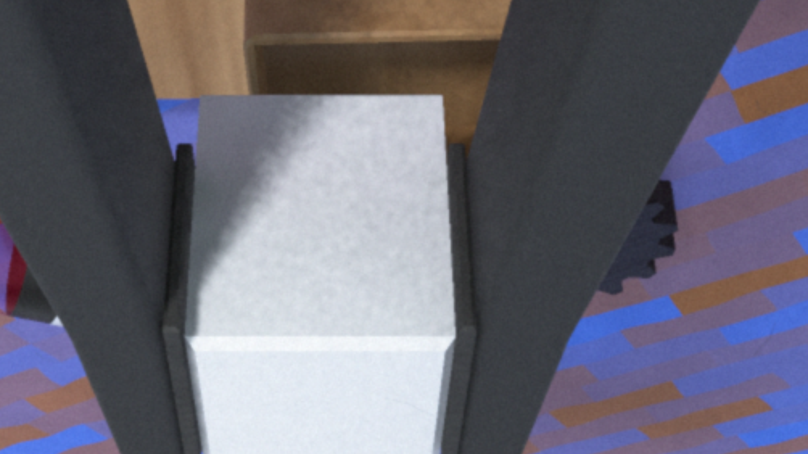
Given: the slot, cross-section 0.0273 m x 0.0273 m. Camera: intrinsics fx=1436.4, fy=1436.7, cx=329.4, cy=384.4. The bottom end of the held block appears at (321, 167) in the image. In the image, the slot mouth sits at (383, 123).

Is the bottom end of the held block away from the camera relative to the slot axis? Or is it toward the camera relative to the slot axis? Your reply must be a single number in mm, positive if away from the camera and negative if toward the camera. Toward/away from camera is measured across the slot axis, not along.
+2
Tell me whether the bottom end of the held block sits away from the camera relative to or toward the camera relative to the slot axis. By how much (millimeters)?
away, 2 mm
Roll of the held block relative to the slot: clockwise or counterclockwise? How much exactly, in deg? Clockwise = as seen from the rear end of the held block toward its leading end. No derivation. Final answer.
clockwise, 1°
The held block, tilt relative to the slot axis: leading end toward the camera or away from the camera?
away
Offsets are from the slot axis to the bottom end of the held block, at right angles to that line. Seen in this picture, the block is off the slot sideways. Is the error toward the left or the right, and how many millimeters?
Toward the left, 7 mm
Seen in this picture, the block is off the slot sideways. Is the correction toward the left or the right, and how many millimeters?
Toward the right, 7 mm
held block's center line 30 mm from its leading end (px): (320, 396)
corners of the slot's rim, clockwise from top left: (254, 45), (516, 39), (496, 191), (270, 196)
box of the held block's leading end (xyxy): [210, 94, 432, 231]
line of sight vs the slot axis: 52°
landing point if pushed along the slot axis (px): (321, 133)
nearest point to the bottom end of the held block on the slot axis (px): (385, 157)
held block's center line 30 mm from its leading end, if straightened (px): (323, 406)
